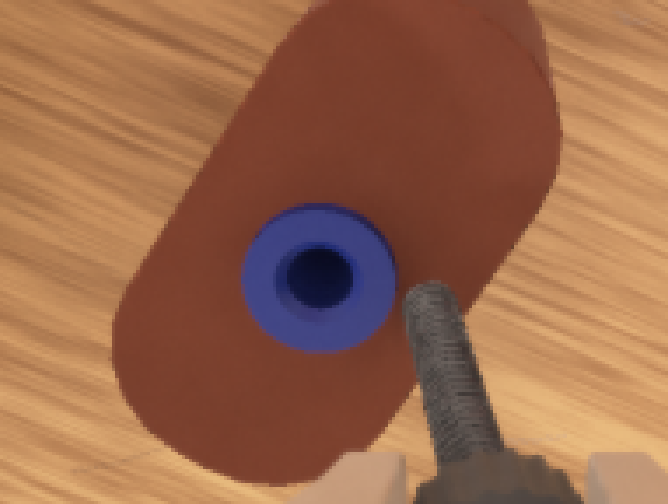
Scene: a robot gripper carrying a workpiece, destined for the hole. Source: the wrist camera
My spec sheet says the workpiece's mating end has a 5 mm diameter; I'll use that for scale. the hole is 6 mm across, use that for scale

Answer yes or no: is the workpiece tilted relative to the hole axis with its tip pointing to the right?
no
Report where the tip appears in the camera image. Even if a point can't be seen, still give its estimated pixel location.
[429, 305]
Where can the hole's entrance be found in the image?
[318, 282]
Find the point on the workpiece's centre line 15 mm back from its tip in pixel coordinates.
[453, 390]
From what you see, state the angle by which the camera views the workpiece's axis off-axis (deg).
26.4
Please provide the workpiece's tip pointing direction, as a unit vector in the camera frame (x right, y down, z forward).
[-0.17, -0.27, 0.95]
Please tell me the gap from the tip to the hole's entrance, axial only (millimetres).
2
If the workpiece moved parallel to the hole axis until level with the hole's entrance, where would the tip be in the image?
[430, 297]
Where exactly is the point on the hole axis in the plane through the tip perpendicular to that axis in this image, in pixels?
[315, 290]
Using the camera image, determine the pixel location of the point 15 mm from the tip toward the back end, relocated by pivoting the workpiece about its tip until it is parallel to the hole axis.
[419, 388]
